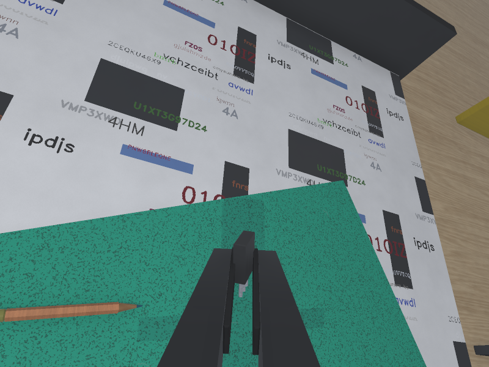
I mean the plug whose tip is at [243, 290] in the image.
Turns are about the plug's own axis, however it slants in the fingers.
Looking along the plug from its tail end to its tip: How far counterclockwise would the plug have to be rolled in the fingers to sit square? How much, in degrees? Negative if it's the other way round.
15.9
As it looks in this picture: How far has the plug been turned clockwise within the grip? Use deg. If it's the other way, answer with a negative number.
15.9
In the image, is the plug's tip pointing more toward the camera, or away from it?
away
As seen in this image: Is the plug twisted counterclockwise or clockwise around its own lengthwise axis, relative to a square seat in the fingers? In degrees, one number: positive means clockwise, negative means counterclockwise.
15.9
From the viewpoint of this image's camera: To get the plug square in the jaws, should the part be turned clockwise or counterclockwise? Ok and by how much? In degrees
15.9° counterclockwise
